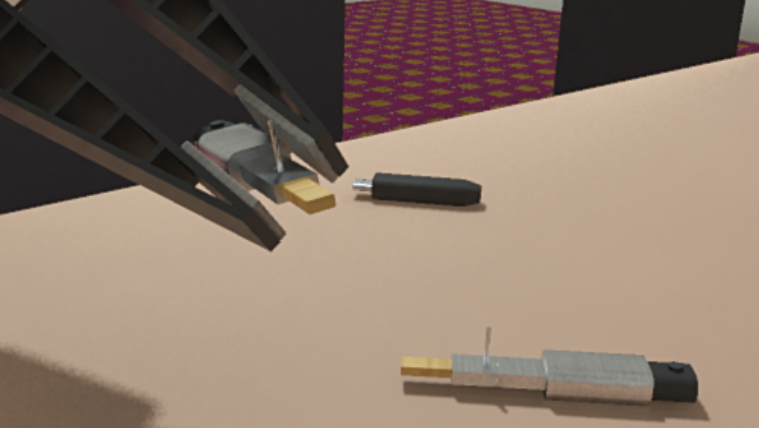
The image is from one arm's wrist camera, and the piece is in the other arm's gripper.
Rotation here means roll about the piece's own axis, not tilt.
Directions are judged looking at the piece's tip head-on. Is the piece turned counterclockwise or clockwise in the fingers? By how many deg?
31.7° clockwise
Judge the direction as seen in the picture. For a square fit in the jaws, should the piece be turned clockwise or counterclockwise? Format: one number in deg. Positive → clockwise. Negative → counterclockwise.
-31.7
